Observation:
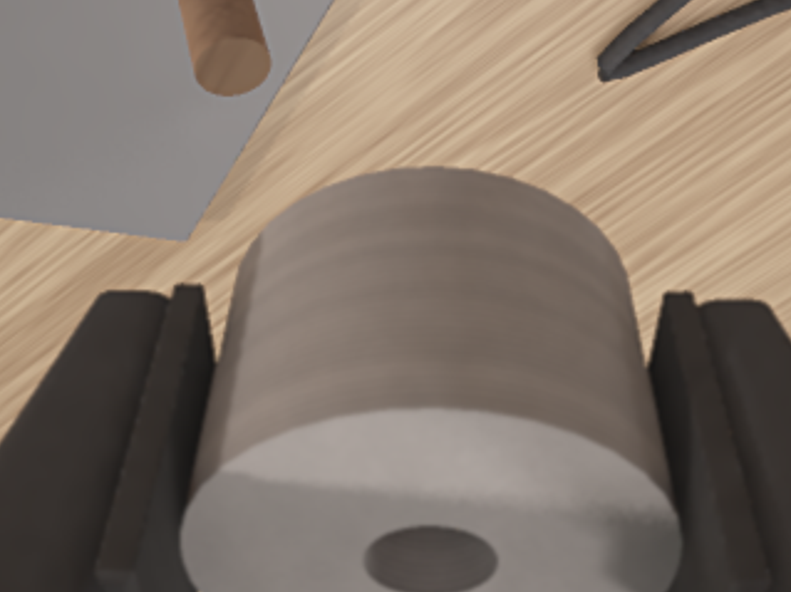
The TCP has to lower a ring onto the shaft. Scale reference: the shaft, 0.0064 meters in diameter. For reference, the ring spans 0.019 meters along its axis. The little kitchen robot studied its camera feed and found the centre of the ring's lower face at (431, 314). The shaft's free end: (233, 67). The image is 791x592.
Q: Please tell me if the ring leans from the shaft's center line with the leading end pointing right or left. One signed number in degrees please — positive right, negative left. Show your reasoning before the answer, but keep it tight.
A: Leading end at (431, 314)
10 mm back along its center line: (431, 428)
If it were straight, that would be at (475, 434)
The difference has a component of 41.1 px left
At about 14.8 px/mm, that's 41.1 / 14.8 = 2.8 mm
Its rear end leans asin(2.8 / 10) = 16° that way, so its leading end points right
Answer: 16
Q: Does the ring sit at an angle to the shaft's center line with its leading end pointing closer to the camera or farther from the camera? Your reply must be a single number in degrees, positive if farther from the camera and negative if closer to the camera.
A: 11
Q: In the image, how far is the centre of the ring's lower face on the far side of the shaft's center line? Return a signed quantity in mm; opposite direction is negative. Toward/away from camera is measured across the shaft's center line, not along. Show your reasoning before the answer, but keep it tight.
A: Leading end at (431, 314), shaft at (233, 67)
Gap along the axis ≈ 23.6 mm
Pushed straight on, it lands at (353, 101)
Its miss has a component of 67.3 px farther from the camera
Scale that way ≈ 8.3 px/mm
Offset = 67.3 / 8.3 = 8.1 mm
Answer: 8.1
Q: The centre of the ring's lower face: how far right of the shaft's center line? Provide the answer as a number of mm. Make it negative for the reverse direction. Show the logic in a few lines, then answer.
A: Leading end at (431, 314), shaft at (233, 67)
Gap along the axis ≈ 23.6 mm
Pushed straight on, it lands at (353, 101)
Its miss has a component of 104.3 px right
Scale that way ≈ 11.61 px/mm
Offset = 104.3 / 11.61 = 9.0 mm
Answer: 9.0
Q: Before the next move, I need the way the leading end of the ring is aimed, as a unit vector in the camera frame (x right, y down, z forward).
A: [0.01, -0.61, 0.79]
